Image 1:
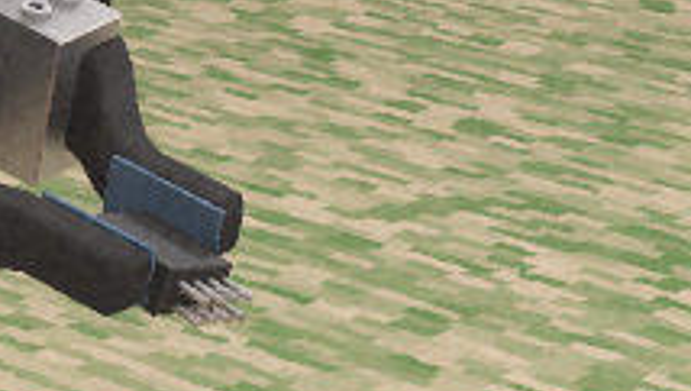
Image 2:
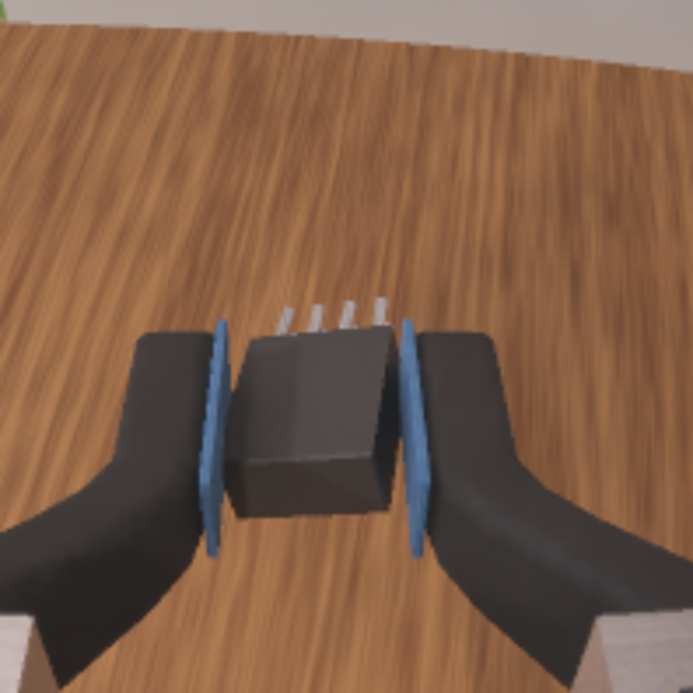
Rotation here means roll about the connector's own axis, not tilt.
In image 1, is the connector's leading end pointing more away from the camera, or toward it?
Toward

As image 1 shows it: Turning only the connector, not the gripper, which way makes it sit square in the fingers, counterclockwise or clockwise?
Counterclockwise

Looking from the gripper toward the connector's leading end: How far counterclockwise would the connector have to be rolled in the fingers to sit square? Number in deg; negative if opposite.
-14

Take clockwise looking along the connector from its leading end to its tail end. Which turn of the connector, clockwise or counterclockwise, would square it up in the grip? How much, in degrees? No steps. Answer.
Counterclockwise, 14°

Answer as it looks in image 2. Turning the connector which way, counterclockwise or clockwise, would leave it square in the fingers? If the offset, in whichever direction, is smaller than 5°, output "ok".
Clockwise
